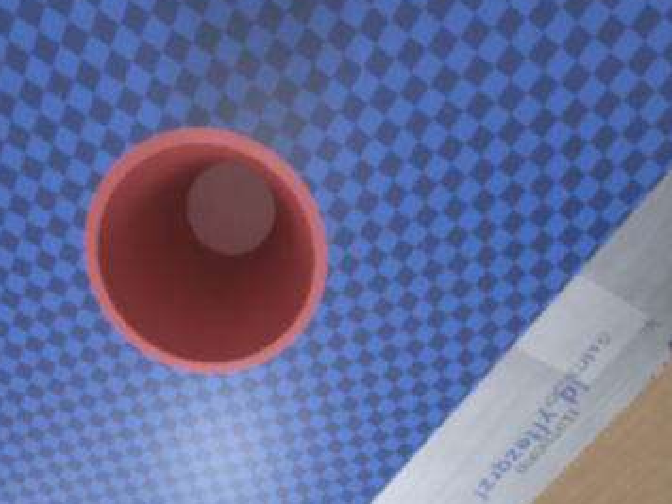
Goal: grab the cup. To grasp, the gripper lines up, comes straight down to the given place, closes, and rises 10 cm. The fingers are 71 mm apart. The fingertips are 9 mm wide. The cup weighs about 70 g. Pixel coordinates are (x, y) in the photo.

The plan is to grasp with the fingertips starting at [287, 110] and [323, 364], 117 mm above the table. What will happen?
The fingers miss it, and close on air.
